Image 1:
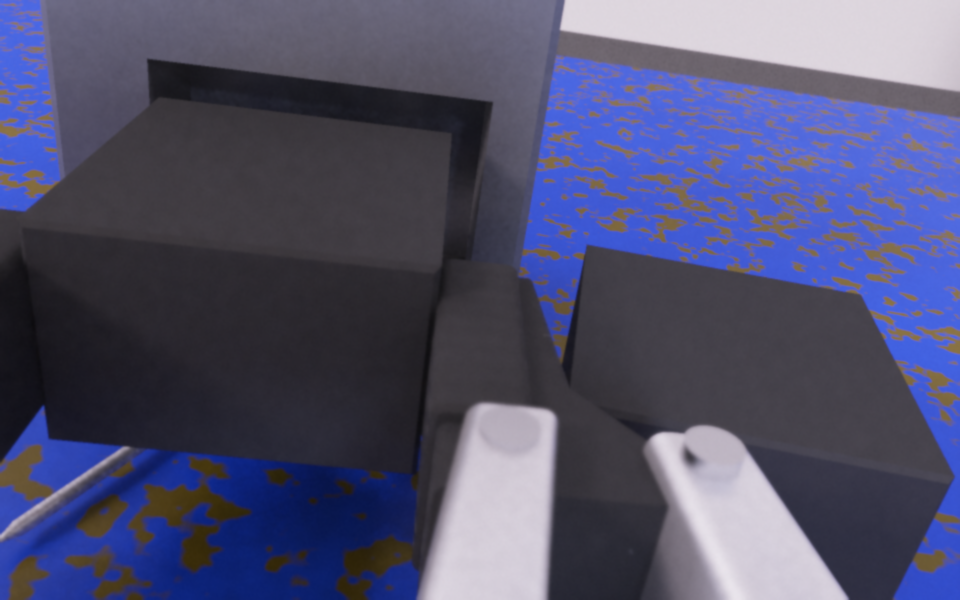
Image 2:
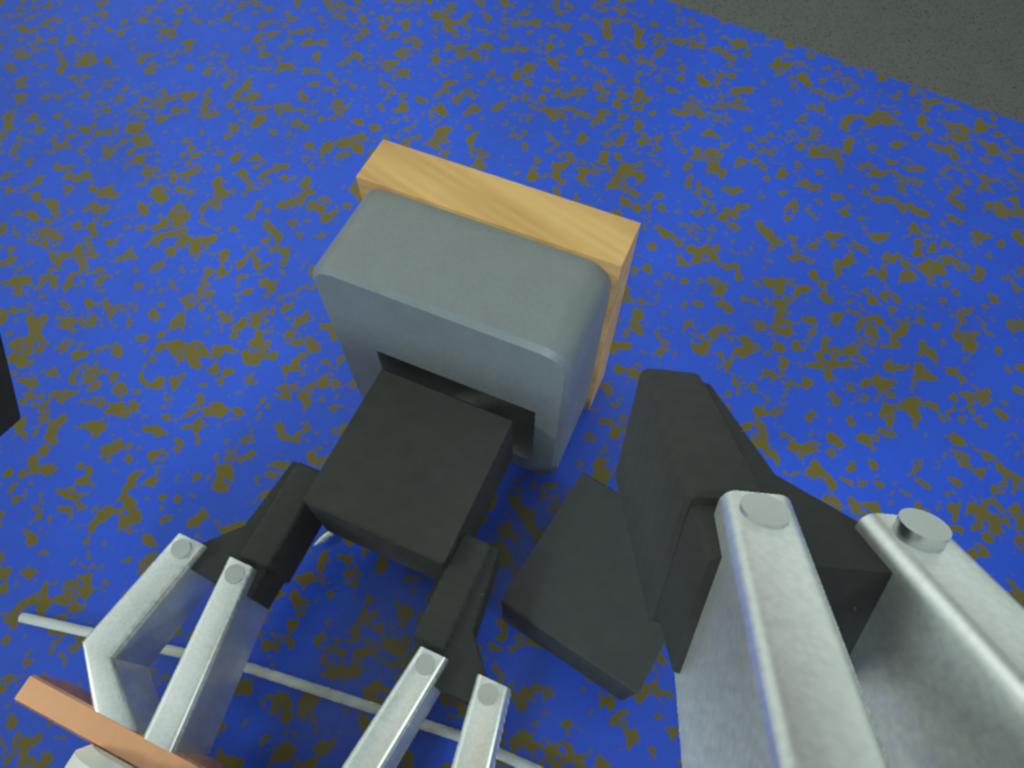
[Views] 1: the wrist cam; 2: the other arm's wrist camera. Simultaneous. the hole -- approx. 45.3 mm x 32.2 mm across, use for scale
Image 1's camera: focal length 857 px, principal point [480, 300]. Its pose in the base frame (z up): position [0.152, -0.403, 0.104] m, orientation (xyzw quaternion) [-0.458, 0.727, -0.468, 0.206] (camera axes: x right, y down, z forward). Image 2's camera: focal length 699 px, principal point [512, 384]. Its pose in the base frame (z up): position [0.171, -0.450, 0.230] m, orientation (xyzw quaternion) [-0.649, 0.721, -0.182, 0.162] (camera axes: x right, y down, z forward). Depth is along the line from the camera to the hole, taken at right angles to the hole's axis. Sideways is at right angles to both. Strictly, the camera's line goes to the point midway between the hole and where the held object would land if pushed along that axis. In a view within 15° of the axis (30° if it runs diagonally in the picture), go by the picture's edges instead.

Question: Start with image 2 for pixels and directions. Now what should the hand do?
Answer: It's lined up and straight, so guide it straight in.
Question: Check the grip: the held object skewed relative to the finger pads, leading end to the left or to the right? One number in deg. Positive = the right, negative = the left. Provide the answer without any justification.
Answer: 0
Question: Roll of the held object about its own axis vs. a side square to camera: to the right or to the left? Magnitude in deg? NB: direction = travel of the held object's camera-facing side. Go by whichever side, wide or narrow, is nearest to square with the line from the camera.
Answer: 16° left
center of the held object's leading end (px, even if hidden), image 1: [304, 202]
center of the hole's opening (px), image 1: [317, 194]
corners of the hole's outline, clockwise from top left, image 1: [146, 58], [493, 101], [464, 310], [159, 277]
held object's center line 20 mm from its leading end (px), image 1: [275, 266]
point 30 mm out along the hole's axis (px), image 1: [274, 296]
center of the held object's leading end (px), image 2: [450, 413]
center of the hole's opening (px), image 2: [458, 408]
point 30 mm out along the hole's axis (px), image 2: [408, 503]
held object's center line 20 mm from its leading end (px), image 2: [417, 476]
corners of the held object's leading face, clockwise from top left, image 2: [384, 369], [511, 419], [511, 455], [397, 408]
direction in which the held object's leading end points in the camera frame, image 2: [0.40, -0.81, 0.43]
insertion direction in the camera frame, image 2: [0.40, -0.81, 0.44]
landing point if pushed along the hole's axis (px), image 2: [453, 407]
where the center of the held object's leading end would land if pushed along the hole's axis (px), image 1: [307, 196]
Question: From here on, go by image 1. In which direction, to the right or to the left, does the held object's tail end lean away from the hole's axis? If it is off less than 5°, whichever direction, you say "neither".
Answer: neither
